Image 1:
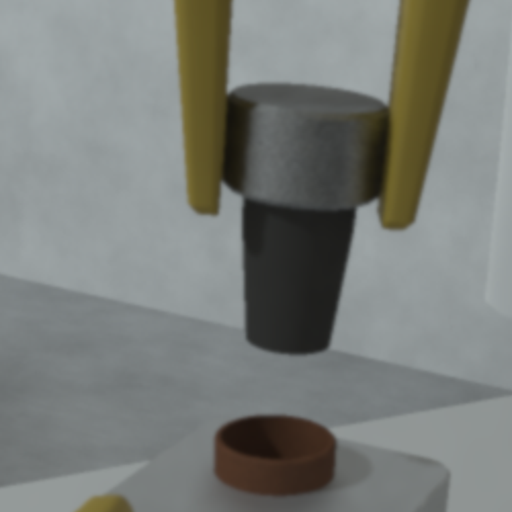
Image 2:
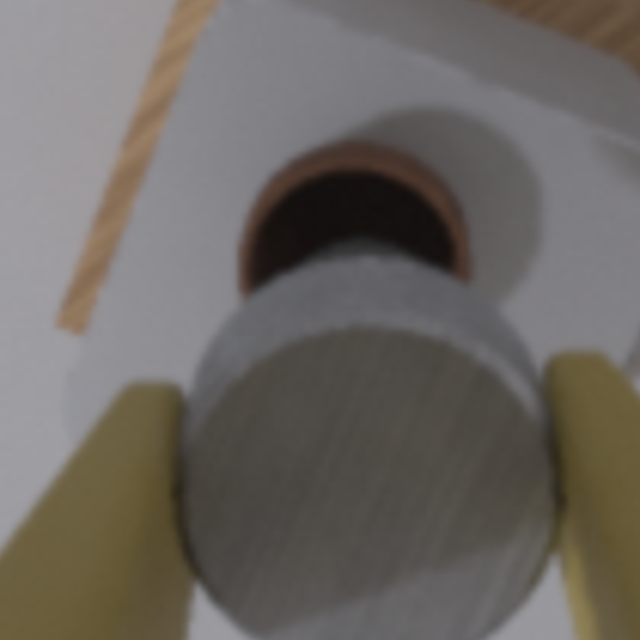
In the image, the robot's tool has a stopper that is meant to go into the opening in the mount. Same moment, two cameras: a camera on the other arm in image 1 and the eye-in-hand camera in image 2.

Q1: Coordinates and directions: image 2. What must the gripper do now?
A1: Tilt the stopper's rear end 2° left, pivoting on its tip. Shift the stopper 1.5 mm left and 0.5 mm farther from the camera. Then slide it straight in.
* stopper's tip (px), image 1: [287, 340]
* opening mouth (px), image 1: [275, 437]
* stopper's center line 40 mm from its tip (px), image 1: [306, 130]
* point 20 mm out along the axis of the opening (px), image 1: [279, 341]
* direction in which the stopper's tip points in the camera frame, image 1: [-0.09, 0.90, 0.43]
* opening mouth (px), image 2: [353, 271]
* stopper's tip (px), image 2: [362, 325]
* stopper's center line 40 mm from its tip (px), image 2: [367, 475]
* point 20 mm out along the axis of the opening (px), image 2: [345, 328]
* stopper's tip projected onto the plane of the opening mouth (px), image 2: [368, 268]
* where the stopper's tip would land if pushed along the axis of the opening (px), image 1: [283, 436]
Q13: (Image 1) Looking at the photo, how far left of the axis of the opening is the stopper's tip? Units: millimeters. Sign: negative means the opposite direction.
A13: -1.6
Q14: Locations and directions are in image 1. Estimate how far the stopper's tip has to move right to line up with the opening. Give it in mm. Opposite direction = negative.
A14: -1.6
